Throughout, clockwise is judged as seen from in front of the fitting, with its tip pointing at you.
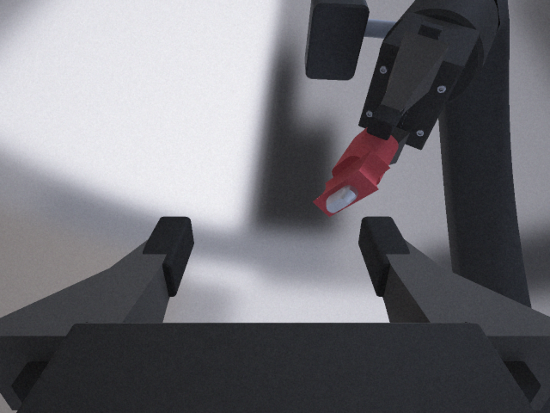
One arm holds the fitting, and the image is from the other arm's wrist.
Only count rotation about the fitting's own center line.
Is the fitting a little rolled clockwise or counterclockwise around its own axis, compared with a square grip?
clockwise
